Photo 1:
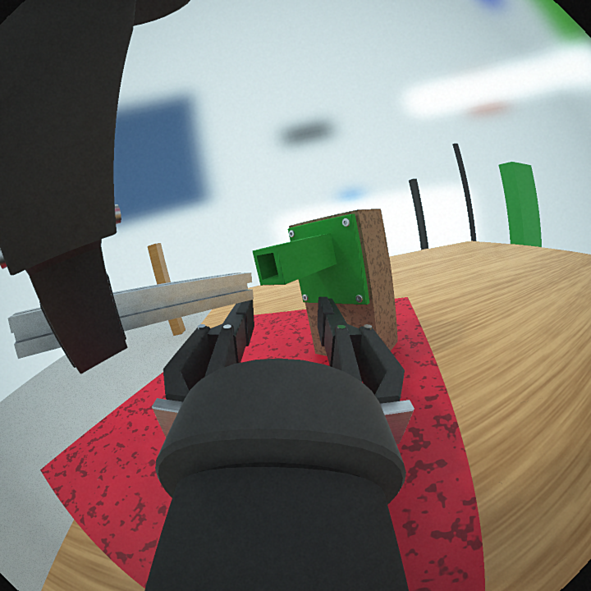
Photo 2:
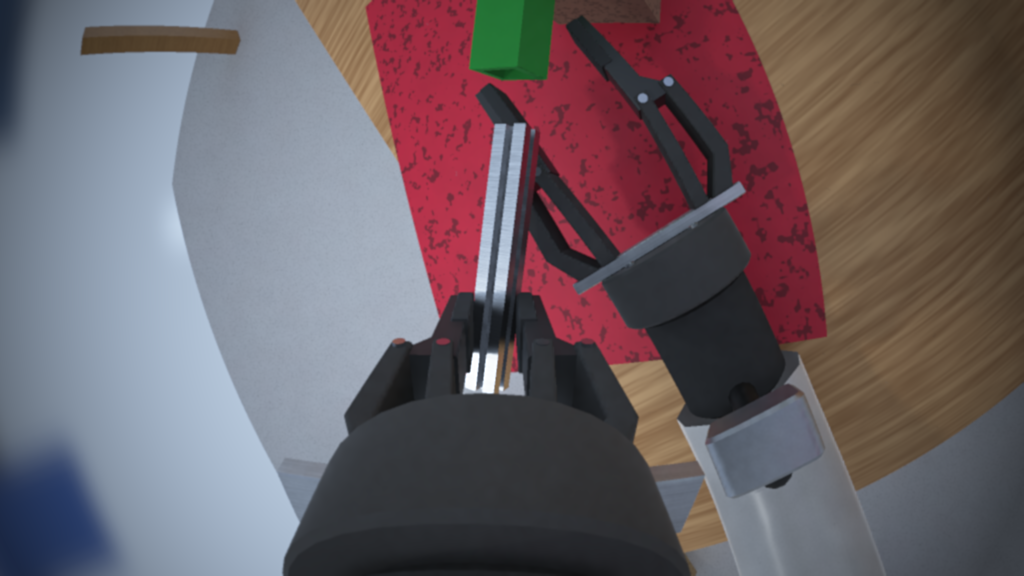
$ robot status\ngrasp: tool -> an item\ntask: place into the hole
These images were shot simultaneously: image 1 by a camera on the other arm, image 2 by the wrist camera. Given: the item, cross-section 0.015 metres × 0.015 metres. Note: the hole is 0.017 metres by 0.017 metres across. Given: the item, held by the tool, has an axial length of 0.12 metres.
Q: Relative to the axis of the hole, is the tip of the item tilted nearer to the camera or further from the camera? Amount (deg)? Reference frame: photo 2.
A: further, 10°
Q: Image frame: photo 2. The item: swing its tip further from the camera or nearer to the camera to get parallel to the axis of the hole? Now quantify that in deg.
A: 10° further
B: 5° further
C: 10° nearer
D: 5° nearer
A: C
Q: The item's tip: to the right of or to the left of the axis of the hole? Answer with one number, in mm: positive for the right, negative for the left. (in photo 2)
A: 6.5
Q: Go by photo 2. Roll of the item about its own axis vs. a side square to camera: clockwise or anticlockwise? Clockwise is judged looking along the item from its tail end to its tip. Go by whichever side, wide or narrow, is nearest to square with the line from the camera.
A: anticlockwise
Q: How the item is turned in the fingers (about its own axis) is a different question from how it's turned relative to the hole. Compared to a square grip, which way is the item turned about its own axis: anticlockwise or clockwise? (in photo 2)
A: anticlockwise
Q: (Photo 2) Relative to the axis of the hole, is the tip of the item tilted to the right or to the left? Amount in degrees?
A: right, 1°
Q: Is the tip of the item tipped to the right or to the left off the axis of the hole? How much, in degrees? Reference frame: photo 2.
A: right, 1°
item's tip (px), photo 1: [243, 285]
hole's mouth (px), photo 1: [267, 266]
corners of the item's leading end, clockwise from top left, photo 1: [234, 272], [251, 272], [253, 299], [237, 297]
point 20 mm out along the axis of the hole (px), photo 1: [243, 274]
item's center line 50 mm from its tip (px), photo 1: [162, 301]
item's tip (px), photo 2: [518, 128]
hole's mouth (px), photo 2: [508, 74]
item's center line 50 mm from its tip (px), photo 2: [504, 239]
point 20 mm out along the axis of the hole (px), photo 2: [504, 117]
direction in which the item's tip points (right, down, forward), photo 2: [0.12, -0.98, -0.17]
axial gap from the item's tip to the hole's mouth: 24.0 mm
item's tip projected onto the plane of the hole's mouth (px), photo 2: [523, 76]
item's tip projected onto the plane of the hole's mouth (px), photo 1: [273, 274]
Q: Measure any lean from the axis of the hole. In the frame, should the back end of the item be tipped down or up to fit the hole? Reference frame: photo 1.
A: down
